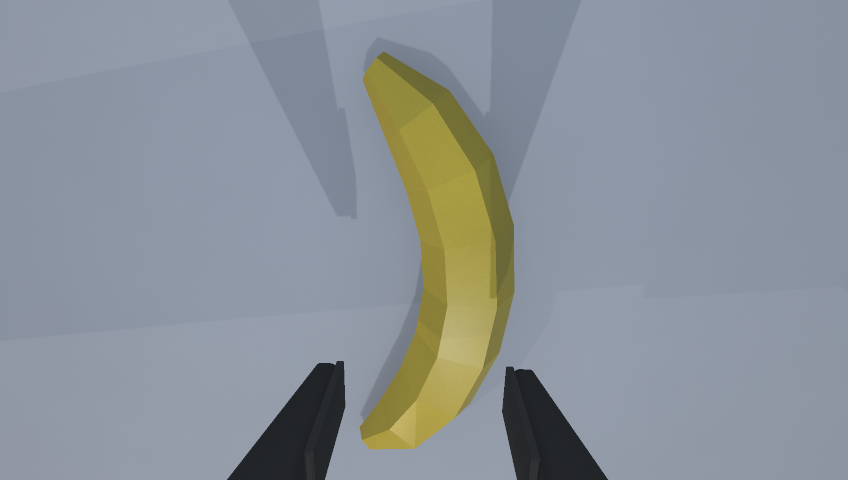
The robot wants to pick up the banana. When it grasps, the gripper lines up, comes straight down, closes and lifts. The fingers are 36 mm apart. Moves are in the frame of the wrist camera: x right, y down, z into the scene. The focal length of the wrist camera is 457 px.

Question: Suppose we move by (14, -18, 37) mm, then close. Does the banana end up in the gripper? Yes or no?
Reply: Yes

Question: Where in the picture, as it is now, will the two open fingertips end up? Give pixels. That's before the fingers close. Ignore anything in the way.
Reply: (409, 288) and (527, 291)

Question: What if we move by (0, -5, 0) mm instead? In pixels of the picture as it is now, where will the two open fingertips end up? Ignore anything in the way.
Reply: (343, 361) and (502, 366)

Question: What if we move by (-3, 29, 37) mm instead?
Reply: (355, 439) and (472, 443)
